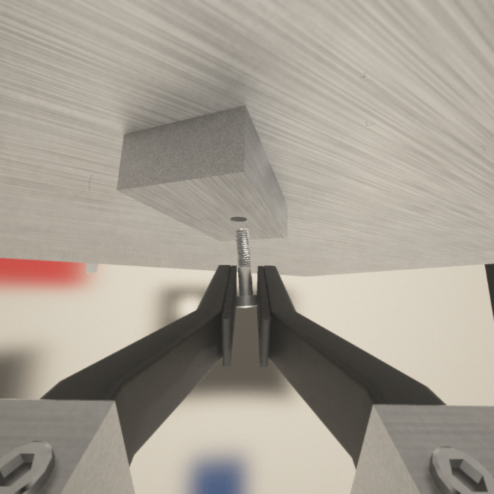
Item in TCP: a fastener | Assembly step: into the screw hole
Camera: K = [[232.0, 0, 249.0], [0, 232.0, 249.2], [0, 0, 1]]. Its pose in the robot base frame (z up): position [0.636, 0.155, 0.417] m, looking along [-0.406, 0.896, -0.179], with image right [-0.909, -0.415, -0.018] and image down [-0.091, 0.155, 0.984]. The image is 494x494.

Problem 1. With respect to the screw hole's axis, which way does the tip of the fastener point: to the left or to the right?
Left
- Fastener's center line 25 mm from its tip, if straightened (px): (240, 299)
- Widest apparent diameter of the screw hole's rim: 17 px
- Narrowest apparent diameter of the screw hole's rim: 5 px
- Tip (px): (241, 229)
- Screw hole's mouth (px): (238, 219)
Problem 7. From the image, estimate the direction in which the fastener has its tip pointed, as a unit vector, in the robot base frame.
[0.08, 0.04, -1.00]
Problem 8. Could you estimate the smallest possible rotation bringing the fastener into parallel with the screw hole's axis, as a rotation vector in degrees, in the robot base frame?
[-2, 5, 0]
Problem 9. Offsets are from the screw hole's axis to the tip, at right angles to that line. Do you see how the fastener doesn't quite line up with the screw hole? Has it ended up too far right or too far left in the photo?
It's ended up too far right.
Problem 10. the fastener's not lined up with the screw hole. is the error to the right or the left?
to the right
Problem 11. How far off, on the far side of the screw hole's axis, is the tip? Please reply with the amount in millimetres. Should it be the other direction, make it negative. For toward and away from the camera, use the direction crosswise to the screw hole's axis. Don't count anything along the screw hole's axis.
-3.5
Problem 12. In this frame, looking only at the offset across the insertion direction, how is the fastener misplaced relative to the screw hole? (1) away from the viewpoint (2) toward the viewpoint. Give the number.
2
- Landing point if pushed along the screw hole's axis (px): (242, 216)
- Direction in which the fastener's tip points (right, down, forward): [-0.07, -0.98, 0.18]
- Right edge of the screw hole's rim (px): (246, 219)
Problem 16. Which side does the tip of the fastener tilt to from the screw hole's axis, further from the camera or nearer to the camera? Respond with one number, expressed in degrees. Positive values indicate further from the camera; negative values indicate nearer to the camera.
+0.3
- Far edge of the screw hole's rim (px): (238, 221)
